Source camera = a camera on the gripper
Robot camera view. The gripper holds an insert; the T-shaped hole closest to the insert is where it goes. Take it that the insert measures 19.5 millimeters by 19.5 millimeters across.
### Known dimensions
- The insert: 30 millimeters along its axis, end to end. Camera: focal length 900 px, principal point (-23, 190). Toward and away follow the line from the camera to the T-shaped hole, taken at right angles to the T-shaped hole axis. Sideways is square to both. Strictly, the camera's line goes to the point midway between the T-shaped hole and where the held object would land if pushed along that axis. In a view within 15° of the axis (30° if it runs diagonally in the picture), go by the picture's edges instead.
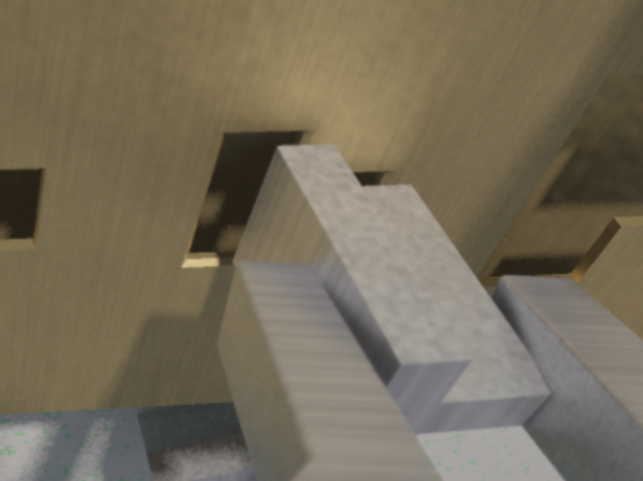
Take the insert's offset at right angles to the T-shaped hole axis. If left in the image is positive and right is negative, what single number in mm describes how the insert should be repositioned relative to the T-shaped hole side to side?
+4 mm
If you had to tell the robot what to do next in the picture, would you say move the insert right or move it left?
I'd say move it left.
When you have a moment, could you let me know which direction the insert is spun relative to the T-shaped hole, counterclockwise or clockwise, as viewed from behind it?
Clockwise
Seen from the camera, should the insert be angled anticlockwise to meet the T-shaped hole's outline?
Yes
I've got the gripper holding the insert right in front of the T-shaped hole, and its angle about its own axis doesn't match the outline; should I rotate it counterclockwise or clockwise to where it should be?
Rotate it 2° counterclockwise.
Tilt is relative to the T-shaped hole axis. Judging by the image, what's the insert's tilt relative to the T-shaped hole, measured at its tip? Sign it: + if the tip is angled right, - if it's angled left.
-3°
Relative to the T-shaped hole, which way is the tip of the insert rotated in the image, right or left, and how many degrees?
Left, 3 degrees
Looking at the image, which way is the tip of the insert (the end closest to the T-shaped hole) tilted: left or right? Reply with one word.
left
